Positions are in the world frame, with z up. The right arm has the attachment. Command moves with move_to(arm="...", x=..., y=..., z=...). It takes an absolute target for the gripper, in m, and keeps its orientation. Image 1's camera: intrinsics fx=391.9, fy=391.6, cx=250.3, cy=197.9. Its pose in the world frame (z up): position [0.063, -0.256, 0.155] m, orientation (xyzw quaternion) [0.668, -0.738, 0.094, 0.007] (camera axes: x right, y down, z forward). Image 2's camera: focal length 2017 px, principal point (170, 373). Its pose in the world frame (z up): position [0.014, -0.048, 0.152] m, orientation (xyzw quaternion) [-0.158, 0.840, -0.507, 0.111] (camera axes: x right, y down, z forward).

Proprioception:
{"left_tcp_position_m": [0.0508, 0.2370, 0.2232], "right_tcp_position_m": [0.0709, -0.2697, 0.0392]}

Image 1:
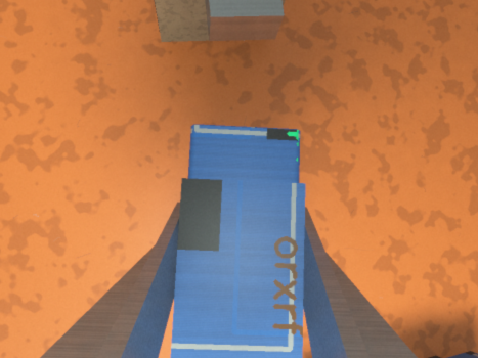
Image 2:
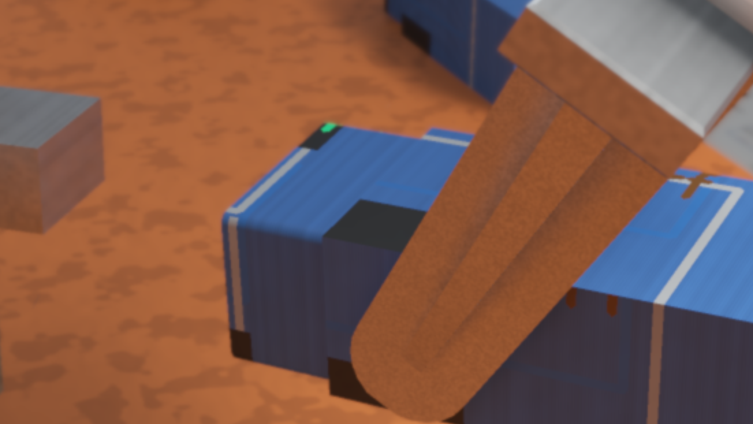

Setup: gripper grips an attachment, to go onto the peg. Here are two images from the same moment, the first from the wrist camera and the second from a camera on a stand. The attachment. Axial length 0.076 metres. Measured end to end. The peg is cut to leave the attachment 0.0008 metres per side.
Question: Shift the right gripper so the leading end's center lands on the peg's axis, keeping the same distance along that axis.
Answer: move_to(arm="right", x=0.0709, y=-0.2723, z=0.0445)
